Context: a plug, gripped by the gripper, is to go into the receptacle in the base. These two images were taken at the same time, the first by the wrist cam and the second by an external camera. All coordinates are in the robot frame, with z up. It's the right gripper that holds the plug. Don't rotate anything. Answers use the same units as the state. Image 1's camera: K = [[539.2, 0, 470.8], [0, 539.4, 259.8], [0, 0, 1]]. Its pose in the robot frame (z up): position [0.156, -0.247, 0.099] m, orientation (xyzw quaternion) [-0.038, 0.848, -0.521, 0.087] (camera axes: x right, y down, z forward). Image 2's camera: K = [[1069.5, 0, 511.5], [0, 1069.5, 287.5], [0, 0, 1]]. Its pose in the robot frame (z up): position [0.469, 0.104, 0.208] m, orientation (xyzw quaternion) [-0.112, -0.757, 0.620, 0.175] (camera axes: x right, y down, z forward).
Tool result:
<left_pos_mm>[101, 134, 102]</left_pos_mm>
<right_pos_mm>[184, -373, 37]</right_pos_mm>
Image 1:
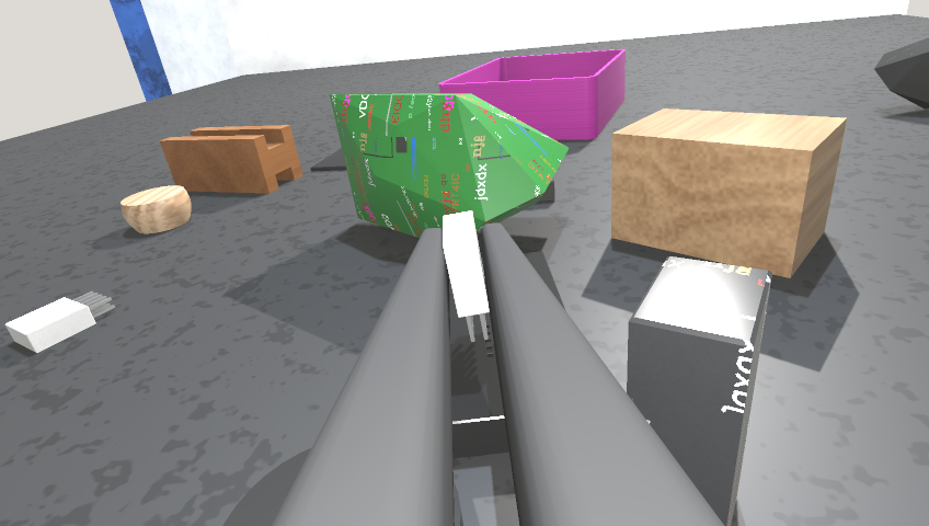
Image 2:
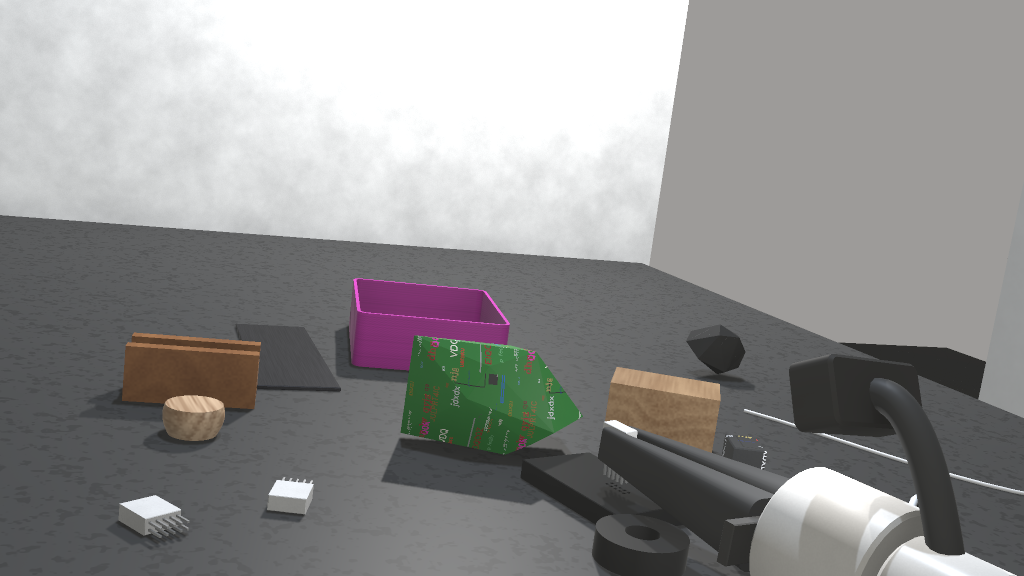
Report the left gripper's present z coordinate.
102
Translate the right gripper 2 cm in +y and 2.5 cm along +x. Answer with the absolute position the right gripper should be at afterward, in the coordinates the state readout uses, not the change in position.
[209, -353, 37]
